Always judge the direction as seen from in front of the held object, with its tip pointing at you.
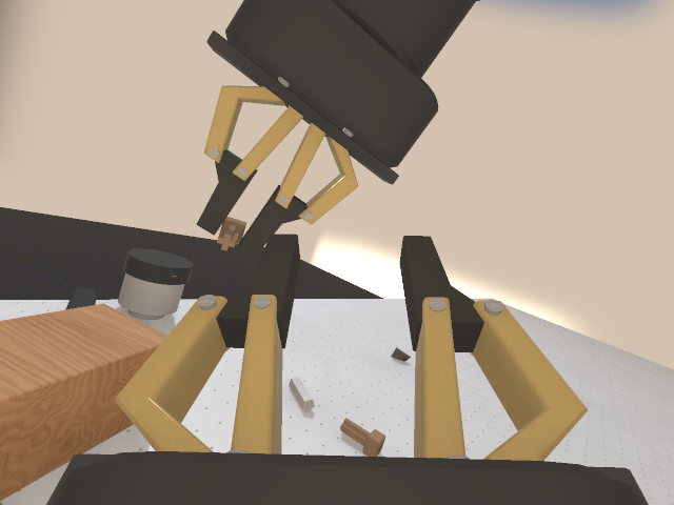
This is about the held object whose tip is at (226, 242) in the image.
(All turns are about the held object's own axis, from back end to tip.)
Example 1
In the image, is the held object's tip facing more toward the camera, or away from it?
toward
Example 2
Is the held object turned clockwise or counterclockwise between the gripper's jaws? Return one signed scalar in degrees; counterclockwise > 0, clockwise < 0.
16
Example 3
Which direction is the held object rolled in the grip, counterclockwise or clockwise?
counterclockwise
